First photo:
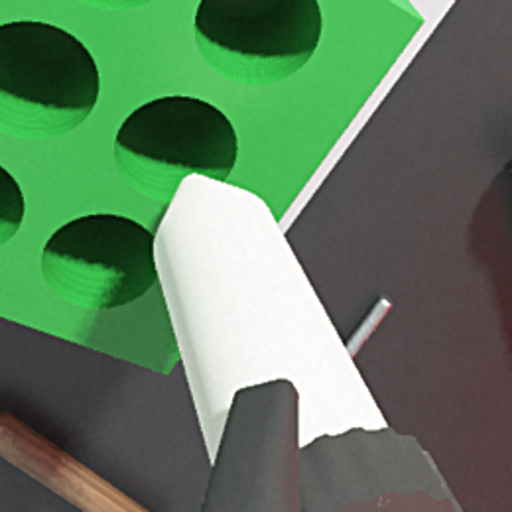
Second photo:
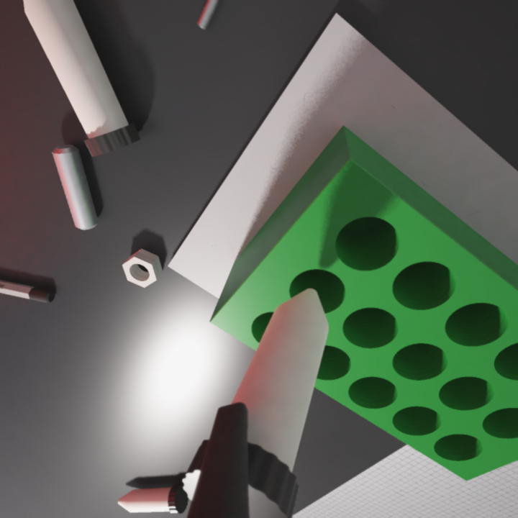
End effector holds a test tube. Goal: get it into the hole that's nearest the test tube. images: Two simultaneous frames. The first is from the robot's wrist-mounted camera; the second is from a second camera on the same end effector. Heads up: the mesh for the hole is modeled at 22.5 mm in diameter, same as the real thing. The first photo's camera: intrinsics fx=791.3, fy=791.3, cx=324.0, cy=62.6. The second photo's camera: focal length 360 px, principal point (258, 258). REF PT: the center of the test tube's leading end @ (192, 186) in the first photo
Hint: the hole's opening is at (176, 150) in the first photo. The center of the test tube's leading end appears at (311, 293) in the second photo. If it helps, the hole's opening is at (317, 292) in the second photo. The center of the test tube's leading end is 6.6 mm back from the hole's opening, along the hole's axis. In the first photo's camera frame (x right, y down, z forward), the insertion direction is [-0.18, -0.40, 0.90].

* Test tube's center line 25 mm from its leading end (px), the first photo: (226, 268)
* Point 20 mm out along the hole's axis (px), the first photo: (178, 212)
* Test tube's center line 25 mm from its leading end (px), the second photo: (294, 338)
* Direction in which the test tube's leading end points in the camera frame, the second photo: [0.33, -0.51, 0.80]
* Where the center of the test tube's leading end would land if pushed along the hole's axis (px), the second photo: (311, 283)
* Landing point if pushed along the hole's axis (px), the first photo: (191, 167)

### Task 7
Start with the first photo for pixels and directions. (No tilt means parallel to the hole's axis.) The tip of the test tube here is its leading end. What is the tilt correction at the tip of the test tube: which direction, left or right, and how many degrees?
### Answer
Right, 10°

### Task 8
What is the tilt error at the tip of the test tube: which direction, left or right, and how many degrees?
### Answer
Left, 10°

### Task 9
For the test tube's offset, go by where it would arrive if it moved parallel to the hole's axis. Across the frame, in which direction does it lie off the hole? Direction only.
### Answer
right

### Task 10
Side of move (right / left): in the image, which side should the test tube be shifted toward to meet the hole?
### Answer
Left

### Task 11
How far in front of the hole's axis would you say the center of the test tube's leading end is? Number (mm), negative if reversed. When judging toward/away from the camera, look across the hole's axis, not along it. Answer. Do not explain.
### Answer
-3.9

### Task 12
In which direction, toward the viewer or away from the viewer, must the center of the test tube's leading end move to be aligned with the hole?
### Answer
Toward

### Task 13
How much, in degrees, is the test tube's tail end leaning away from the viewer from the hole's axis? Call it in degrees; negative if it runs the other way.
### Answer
-2

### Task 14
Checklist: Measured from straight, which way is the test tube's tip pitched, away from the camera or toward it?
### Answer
The tip is pitched 2° away from the camera.
